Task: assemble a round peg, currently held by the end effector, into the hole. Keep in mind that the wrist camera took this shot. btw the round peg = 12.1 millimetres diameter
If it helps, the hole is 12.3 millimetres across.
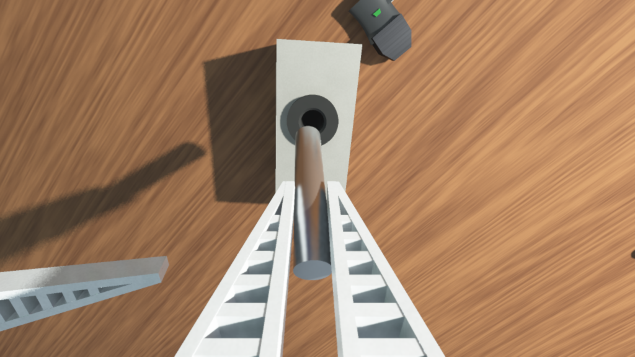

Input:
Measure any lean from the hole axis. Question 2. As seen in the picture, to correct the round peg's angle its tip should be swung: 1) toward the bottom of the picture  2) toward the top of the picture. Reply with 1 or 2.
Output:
1

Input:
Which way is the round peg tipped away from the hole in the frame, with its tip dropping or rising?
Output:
rising

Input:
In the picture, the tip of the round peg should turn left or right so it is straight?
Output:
right

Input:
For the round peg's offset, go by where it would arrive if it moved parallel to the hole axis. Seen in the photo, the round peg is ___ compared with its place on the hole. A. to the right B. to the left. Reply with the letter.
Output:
B

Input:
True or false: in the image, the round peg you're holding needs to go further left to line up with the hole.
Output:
False

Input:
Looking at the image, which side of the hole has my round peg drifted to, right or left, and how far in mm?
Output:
Left, 2 mm

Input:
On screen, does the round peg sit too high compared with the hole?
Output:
No

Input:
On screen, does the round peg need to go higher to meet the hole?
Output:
Yes

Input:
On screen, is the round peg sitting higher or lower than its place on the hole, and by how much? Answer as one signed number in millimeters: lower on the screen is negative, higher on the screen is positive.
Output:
-4 mm
